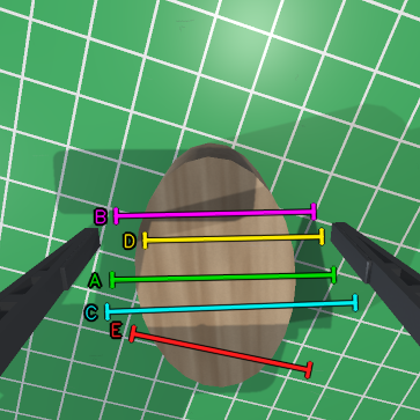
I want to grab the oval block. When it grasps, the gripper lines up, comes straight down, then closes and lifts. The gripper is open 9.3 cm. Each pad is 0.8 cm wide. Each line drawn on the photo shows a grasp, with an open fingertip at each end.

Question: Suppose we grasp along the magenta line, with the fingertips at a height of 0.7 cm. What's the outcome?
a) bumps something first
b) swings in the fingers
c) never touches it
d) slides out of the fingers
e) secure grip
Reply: e
